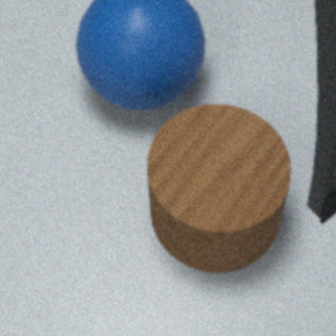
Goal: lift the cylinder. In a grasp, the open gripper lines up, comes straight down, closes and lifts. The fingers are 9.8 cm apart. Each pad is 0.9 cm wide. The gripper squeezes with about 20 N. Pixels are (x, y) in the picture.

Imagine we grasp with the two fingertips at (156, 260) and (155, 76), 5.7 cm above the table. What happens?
The fingers miss it, and close on air.
